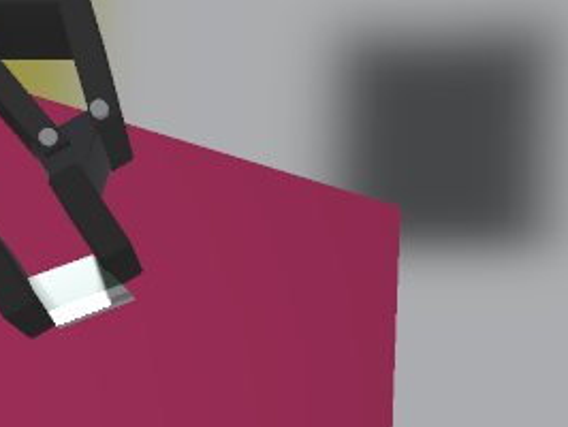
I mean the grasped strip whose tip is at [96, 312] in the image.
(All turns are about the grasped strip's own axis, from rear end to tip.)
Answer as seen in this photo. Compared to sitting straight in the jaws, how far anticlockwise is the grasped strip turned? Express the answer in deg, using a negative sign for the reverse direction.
-12

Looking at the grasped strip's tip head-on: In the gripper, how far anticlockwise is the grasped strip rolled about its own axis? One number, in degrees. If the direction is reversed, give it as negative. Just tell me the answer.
-12

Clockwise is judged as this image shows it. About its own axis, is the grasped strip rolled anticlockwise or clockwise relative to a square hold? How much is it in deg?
clockwise, 12 degrees
